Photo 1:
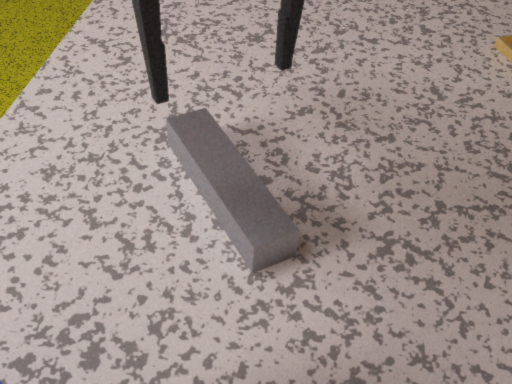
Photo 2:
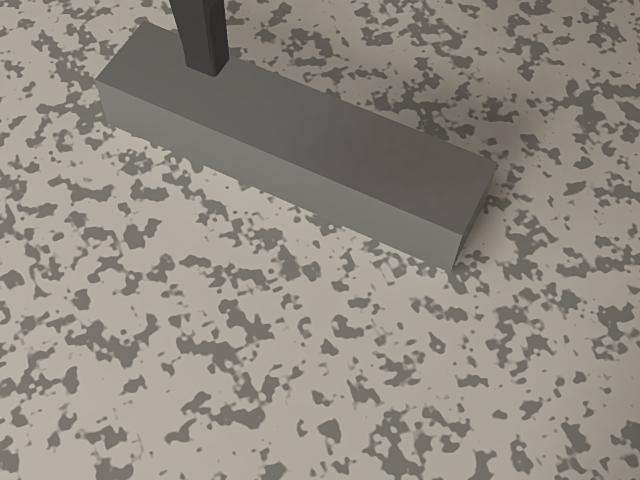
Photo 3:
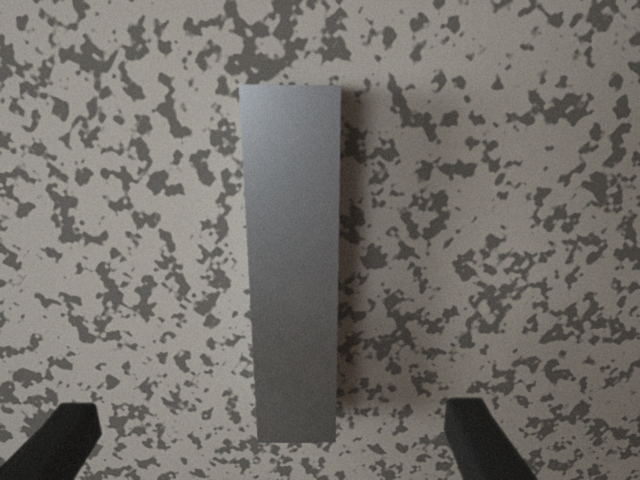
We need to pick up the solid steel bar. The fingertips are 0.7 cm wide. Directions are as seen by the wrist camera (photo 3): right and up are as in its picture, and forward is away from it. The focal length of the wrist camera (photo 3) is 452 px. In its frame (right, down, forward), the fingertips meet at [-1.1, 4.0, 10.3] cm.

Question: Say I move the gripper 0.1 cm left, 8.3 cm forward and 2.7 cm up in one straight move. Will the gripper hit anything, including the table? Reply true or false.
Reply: false

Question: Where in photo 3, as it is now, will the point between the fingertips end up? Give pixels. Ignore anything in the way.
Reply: [291, 270]

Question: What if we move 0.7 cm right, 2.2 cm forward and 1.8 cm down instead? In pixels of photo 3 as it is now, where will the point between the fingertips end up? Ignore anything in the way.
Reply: [307, 450]

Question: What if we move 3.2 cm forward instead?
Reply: [284, 375]
